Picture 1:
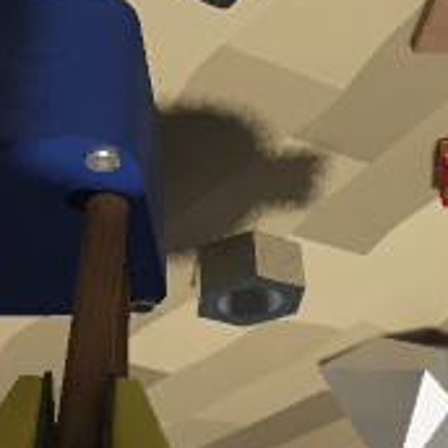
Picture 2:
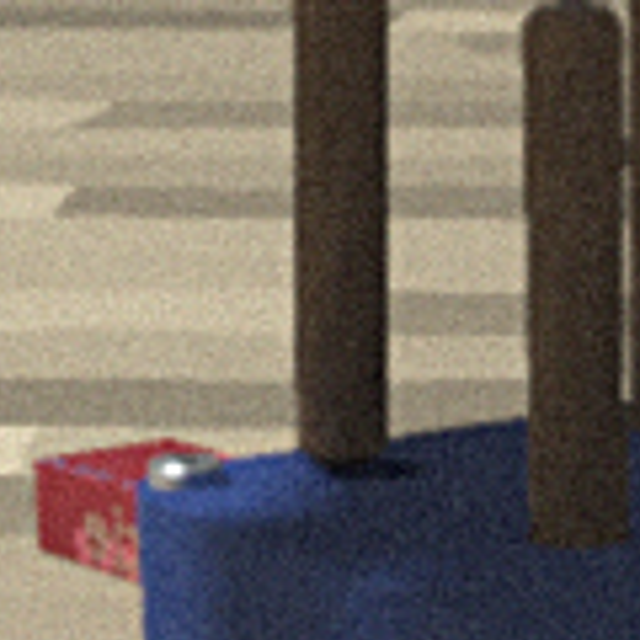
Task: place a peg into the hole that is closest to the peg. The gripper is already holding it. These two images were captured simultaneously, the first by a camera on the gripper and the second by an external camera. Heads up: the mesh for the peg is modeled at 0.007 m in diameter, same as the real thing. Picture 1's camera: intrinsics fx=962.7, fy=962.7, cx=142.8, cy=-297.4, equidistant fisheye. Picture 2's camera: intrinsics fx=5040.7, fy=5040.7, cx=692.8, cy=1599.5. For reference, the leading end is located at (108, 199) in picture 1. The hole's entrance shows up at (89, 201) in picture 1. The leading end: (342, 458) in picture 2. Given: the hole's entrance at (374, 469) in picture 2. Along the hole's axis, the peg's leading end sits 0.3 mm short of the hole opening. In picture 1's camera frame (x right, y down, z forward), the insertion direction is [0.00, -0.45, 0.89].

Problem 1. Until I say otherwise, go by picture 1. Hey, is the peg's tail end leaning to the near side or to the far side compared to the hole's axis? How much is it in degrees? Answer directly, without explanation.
0 degrees
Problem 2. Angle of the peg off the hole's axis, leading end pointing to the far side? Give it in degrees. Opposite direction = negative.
0
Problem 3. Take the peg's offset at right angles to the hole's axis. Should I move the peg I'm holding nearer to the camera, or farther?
I should move it farther.
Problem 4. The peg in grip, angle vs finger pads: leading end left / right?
right
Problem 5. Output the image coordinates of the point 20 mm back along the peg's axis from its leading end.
(96, 299)
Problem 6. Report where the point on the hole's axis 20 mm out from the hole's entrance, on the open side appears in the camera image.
(84, 300)
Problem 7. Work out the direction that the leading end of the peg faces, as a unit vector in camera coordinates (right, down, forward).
[0.07, -0.45, 0.89]
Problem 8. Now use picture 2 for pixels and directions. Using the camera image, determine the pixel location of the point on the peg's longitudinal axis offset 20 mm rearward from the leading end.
(341, 188)
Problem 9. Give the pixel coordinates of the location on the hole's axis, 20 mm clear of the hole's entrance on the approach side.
(366, 194)
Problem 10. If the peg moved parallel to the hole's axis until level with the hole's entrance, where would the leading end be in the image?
(342, 462)
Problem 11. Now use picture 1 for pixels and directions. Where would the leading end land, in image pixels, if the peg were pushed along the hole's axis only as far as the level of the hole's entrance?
(108, 198)
